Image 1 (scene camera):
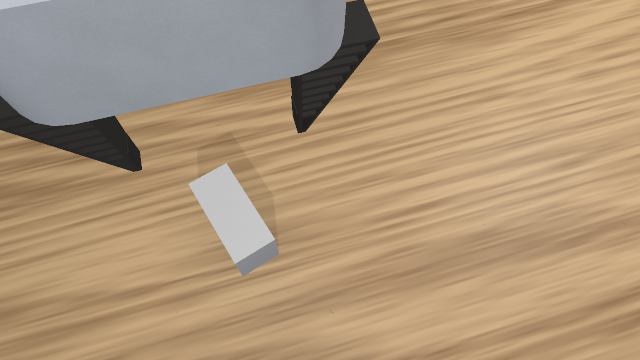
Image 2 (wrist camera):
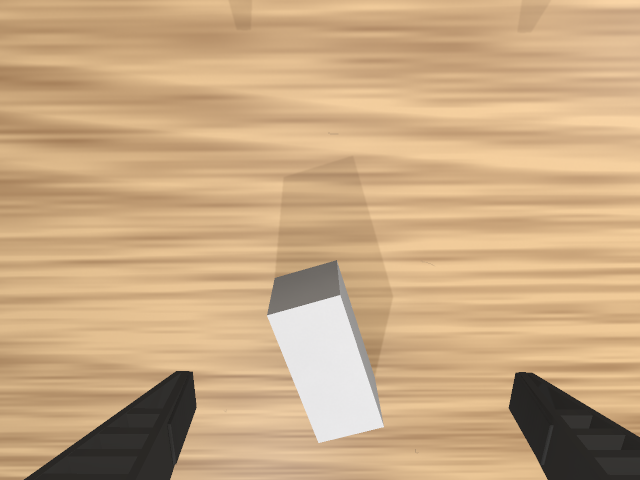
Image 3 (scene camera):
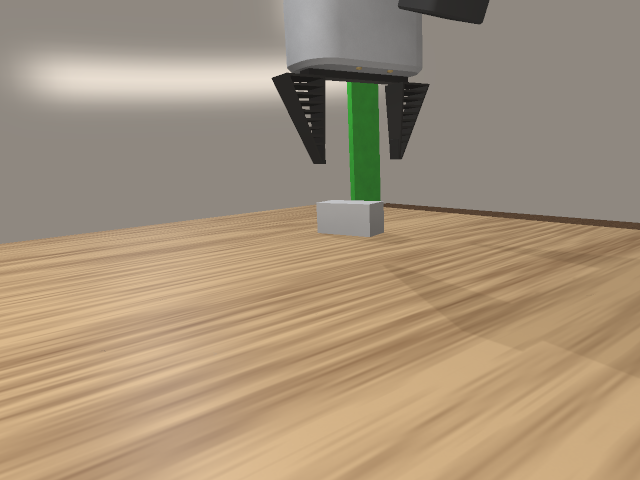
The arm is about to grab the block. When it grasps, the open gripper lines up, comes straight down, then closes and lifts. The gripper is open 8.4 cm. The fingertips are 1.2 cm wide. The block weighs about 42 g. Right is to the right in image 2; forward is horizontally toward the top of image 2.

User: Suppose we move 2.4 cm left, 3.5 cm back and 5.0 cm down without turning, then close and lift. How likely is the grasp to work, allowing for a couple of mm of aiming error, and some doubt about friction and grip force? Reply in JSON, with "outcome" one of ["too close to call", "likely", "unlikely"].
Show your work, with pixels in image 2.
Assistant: Open fingertips: (174, 378) and (385, 379)
Their height above the table: 1.8 cm
Way in: clear.
The fingers overlap it by 1.2 cm from their tips.
Width at the pads: 2.6 cm
Once gripped, the pads press on it head-on.
Weight: about 42 g
Center of mass: (327, 350), 1.2 cm horizontally from the middle of where it's gripped
The pads can hold that.
Answer: {"outcome": "likely"}
